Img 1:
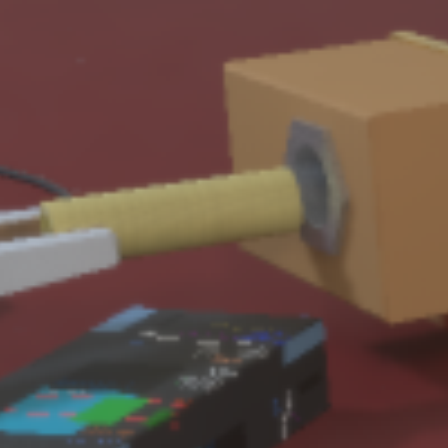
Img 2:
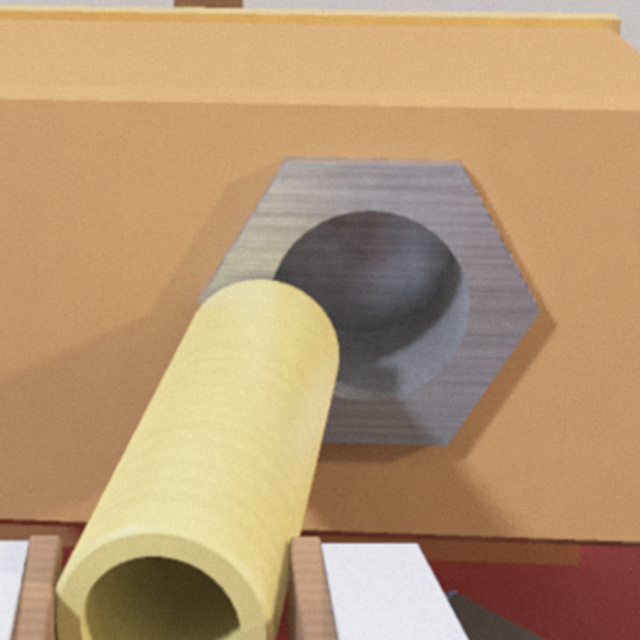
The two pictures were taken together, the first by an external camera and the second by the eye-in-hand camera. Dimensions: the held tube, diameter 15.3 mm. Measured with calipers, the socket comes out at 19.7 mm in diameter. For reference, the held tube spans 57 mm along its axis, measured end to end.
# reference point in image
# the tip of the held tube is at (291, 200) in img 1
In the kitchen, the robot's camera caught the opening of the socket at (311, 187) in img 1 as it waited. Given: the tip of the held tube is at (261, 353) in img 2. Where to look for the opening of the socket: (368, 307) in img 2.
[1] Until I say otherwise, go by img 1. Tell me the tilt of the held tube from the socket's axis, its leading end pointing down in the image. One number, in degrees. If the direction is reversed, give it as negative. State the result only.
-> 1

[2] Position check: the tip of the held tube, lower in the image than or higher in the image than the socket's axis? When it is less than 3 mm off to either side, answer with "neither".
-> neither

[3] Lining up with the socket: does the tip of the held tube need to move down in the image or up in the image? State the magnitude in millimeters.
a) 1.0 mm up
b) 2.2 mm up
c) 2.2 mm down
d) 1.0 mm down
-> b

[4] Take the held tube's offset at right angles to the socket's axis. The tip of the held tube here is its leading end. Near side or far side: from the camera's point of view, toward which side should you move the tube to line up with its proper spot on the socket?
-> Near side

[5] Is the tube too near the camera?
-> No

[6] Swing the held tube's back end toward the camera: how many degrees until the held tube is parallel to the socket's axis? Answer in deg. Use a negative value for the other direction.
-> 6

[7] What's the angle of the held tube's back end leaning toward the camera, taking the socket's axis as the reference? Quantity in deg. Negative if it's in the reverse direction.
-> -6

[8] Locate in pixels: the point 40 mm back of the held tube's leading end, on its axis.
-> (122, 225)

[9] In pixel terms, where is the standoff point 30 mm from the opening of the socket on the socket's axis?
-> (188, 208)

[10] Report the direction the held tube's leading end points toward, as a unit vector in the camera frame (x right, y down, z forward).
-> [0.90, -0.17, 0.40]

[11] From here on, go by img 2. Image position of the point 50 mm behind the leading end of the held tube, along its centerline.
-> (177, 583)

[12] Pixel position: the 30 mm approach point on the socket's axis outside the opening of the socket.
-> (382, 419)

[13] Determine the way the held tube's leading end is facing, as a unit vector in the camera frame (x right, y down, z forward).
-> [0.17, -0.27, 0.95]

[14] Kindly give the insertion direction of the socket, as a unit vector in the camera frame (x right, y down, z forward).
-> [0.07, -0.27, 0.96]

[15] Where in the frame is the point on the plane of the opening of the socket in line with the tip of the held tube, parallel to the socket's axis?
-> (262, 350)

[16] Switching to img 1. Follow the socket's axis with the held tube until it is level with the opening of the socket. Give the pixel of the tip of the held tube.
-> (294, 199)

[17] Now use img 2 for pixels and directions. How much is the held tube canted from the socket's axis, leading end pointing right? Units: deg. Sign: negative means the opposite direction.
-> 6

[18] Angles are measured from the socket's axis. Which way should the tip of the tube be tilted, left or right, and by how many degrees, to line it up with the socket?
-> Left, 6 degrees
